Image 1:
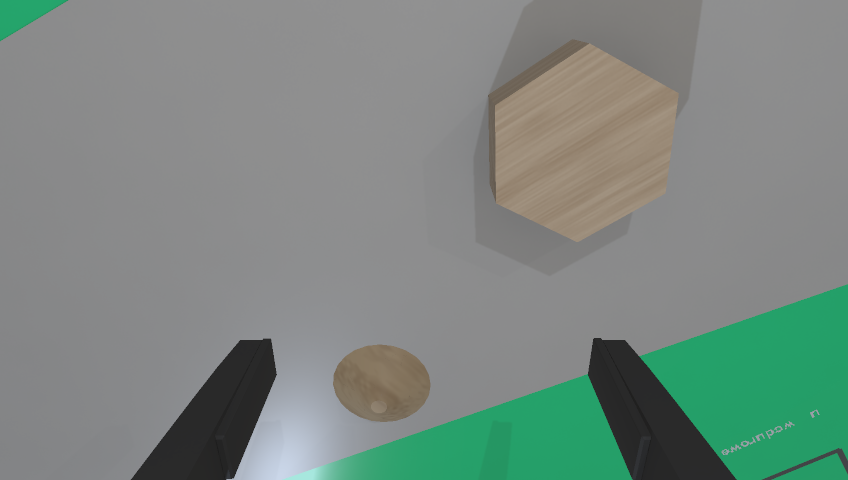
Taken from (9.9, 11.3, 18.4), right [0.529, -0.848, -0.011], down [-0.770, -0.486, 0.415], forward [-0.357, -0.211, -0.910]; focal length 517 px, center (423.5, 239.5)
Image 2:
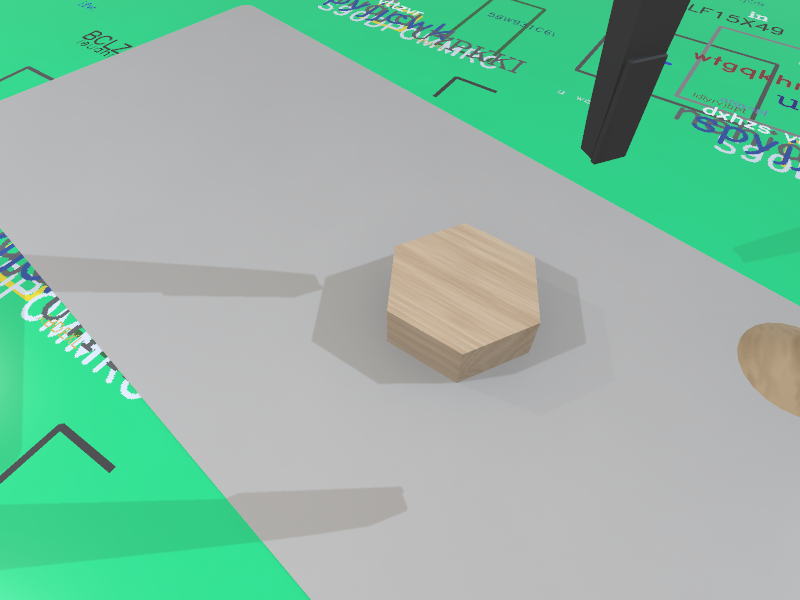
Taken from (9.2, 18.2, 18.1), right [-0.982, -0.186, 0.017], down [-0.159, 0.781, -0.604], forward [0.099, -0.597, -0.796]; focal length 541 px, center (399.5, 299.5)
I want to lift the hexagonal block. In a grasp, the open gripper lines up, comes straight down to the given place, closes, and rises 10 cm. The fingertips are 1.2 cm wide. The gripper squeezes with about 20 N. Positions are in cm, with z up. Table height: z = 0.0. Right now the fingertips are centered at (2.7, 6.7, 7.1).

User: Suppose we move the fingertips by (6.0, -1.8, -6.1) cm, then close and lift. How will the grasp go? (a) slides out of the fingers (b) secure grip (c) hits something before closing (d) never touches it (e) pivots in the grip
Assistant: b

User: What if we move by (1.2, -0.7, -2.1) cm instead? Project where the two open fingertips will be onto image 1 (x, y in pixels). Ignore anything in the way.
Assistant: (330, 295) and (613, 294)

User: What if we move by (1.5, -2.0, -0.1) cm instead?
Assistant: (366, 348) and (682, 348)

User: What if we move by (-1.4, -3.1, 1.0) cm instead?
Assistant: (347, 463) and (657, 464)

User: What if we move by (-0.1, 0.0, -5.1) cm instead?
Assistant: (312, 269) and (547, 269)

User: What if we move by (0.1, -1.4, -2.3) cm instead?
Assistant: (336, 329) and (606, 329)

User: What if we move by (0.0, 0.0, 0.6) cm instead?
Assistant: (267, 371) and (596, 371)

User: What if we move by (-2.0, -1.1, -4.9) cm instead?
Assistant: (315, 325) and (542, 325)
